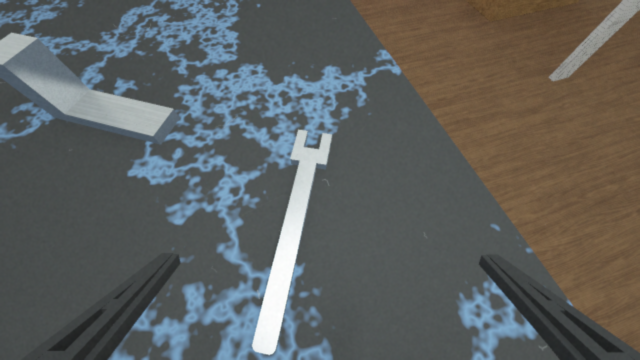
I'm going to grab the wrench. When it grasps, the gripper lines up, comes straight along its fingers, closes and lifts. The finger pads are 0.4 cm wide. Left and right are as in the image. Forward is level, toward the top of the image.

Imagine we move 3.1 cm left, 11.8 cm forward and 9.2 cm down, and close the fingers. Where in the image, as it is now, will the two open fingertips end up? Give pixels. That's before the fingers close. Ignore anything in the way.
[230, 143] and [348, 144]

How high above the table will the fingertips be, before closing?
0.9 cm

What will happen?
It slips out as the fingers close.

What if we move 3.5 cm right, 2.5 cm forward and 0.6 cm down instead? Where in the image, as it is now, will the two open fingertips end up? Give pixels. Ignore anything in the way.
[285, 199] and [534, 200]

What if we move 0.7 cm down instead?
[189, 261] and [468, 262]
